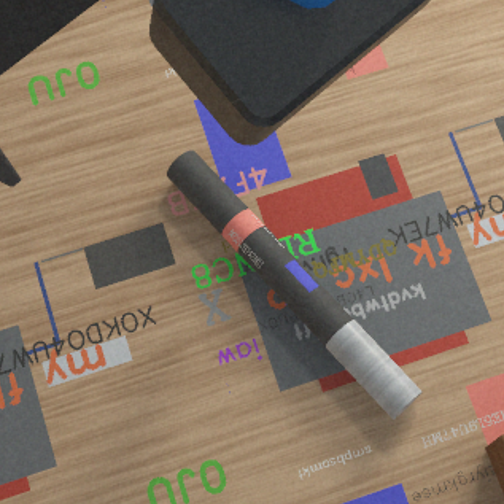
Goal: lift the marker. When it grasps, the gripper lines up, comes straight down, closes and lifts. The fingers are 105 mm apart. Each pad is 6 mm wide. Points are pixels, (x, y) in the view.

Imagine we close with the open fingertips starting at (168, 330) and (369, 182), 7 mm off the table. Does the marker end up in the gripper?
Yes
